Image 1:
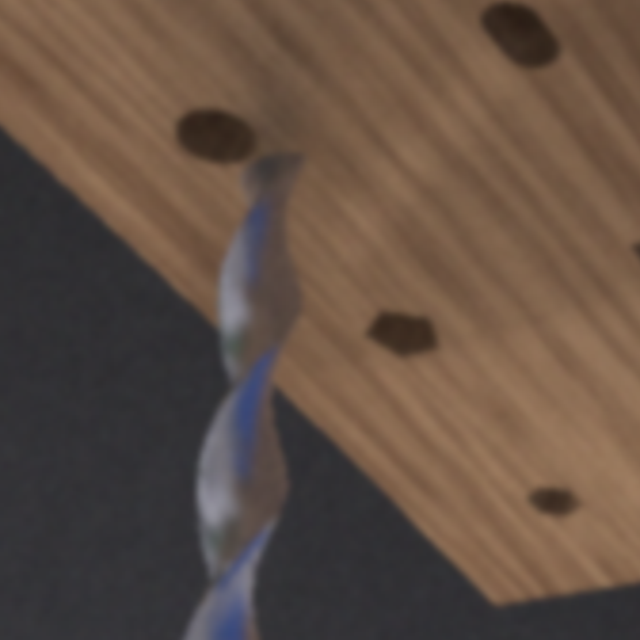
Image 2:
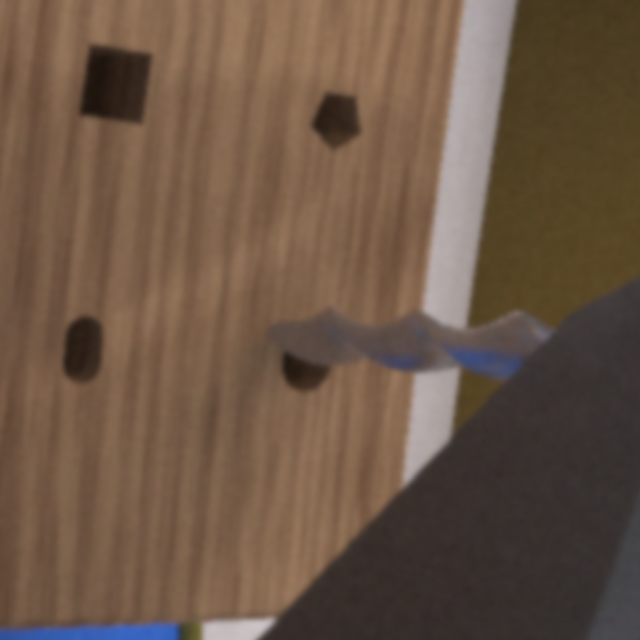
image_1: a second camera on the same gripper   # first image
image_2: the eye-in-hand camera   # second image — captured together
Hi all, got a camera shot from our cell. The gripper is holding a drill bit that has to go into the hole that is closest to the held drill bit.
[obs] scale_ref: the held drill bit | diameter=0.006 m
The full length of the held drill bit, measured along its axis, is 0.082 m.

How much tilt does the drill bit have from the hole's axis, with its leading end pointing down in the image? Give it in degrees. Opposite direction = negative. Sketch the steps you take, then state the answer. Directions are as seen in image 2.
Leading end at [292, 333]
30 mm back along its center line: [464, 343]
If it were straight, that would be at [466, 379]
The difference has a component of 34.1 px up in the image
At about 11.35 px/mm, that's 34.1 / 11.35 = 3.0 mm
Its rear end leans asin(3.0 / 30) = 6° that way, so its leading end points down in the image
Answer: 6

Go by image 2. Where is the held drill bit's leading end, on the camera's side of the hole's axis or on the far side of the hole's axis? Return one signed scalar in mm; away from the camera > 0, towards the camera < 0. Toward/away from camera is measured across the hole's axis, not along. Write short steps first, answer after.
Image 2: leading end at [292, 333], hole at [306, 363]
Image 1: leading end at [273, 166], hole at [216, 137]
Let g be the gap along the axis, d the offset away from image 2's camera, and s the offset downward in image 2
s ≈ -2.6 mm
In image 2 it looks -2.3 mm out along the axis: 0.54 g + 0.84 d + 0.01 s = -2.3
In image 1 it looks 4.5 mm across the axis (right is positive): -0.83 d - 0.56 s = 4.5
Solving: g = 1.5 mm, d = -3.7 mm
Answer: -3.7

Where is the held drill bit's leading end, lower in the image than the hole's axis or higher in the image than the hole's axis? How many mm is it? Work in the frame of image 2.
Higher, 2.6 mm

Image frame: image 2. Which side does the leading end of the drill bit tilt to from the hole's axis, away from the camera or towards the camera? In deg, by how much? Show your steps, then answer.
Leading end at [292, 333]
30 mm back along its center line: [464, 343]
If it were straight, that would be at [466, 379]
The difference has a component of 10.4 px towards the camera
At about 8.96 px/mm, that's 10.4 / 8.96 = 1.2 mm
Its rear end leans asin(1.2 / 30) = 2° that way, so its leading end points away from the camera
Answer: Away, 2 degrees

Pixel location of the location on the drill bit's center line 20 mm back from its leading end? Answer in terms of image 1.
[251, 398]

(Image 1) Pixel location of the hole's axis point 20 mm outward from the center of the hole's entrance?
[168, 350]

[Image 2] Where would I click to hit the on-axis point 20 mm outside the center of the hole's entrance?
[415, 395]

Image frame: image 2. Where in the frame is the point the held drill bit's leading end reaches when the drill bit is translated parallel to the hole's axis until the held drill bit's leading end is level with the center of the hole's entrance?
[284, 331]

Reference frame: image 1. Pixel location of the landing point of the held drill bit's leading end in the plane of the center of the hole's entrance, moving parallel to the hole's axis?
[276, 152]
